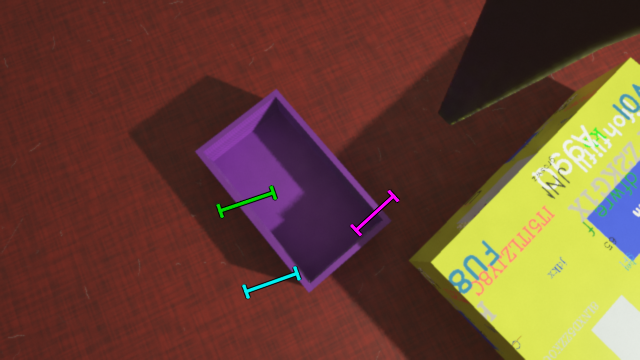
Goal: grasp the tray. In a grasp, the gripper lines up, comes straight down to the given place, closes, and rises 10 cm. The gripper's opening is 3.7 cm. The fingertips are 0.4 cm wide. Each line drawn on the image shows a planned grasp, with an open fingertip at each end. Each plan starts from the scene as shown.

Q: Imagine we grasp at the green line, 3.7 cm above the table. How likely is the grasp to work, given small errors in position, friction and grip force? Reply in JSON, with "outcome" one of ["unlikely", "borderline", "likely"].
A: {"outcome": "unlikely"}

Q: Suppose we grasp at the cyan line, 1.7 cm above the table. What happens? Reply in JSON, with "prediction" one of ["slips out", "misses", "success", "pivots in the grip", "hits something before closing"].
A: {"prediction": "hits something before closing"}
